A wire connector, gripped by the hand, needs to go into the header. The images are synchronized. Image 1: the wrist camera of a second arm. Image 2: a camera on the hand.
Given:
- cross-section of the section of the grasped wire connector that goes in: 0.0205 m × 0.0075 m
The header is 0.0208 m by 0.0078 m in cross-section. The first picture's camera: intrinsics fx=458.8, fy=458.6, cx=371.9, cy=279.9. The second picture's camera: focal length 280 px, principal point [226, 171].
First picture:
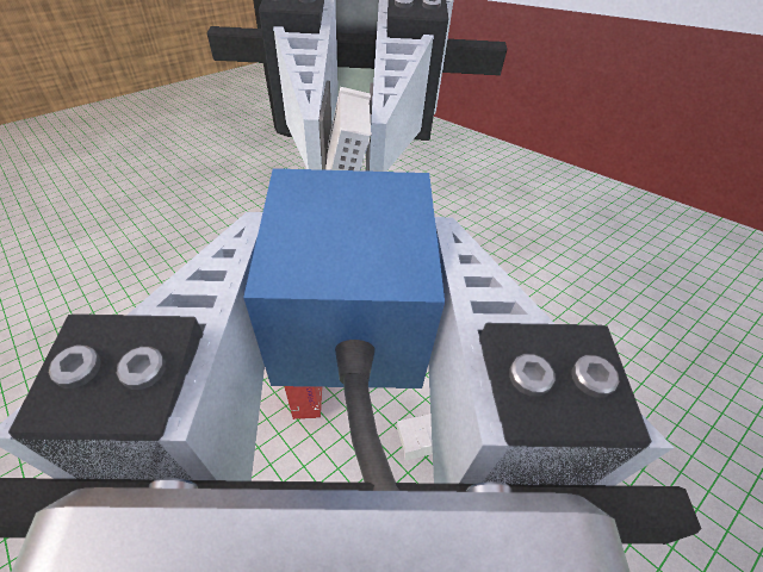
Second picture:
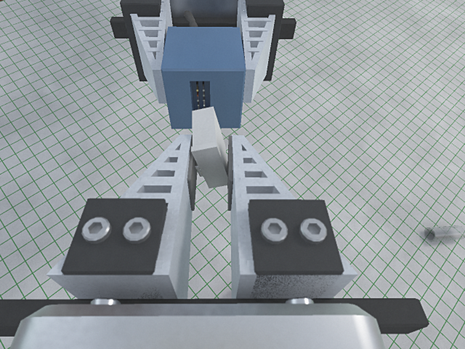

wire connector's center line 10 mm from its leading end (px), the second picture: [211, 149]

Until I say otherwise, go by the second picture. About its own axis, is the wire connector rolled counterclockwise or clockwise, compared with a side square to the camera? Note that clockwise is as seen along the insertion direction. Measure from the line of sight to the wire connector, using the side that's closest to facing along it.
counterclockwise

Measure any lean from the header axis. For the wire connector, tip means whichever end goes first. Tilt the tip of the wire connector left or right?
Right

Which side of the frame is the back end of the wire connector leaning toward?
Right
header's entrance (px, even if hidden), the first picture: [358, 223]
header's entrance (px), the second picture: [200, 102]
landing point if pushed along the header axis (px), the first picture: [343, 216]
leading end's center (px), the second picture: [209, 128]
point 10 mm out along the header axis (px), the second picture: [200, 119]
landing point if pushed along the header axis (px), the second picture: [209, 98]
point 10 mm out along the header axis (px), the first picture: [359, 194]
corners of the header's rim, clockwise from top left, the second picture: [189, 81], [209, 81], [210, 121], [193, 121]

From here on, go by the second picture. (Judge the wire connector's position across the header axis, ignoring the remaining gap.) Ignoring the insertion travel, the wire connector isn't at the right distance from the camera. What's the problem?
It's too close to the camera.

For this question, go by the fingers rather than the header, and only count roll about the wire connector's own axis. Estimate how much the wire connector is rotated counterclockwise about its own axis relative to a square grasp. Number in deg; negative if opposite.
+13
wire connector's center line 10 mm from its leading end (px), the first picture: [346, 145]

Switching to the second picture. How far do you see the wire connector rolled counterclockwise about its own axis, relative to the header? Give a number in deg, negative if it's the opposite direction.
+13
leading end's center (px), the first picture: [346, 167]

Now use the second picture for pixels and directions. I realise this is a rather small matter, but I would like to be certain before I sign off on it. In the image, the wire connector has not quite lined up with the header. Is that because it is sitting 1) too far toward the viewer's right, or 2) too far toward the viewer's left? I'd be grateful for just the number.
1

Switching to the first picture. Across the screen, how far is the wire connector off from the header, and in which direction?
3.6 mm to the left

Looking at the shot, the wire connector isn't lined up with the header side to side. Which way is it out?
Left
